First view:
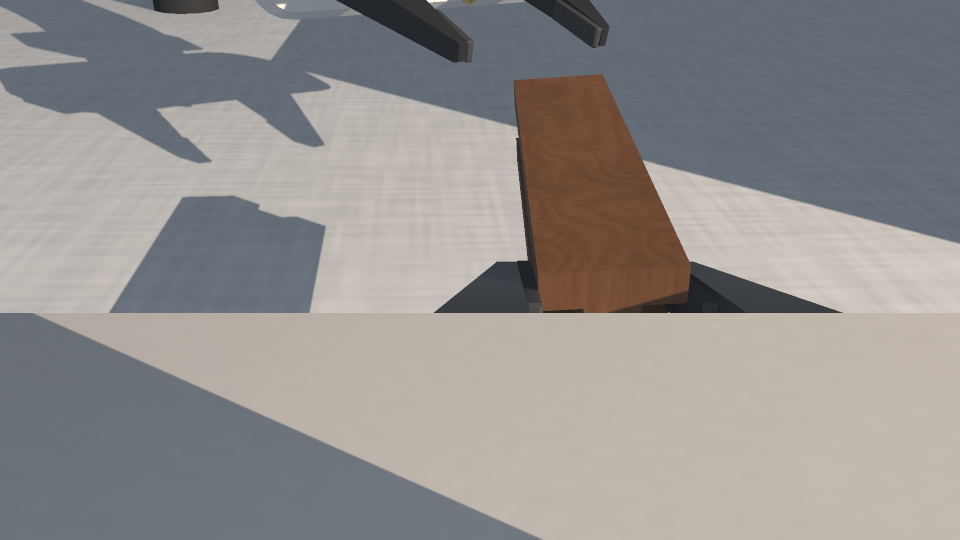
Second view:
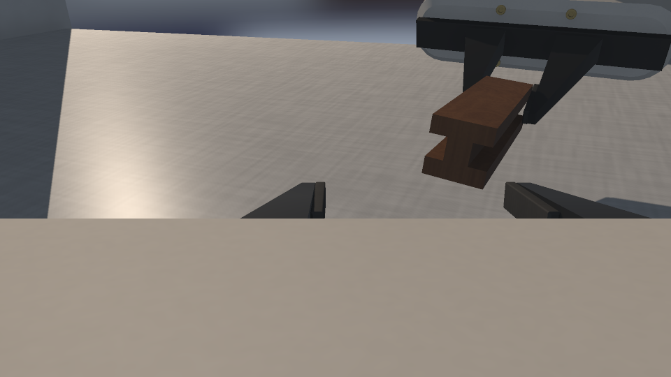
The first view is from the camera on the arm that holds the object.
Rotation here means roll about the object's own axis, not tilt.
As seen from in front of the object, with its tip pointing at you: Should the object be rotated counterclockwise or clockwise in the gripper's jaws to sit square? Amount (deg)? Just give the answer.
counterclockwise, 4°

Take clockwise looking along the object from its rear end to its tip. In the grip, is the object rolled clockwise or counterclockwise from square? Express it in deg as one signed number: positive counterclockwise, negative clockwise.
4

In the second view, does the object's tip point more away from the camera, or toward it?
toward
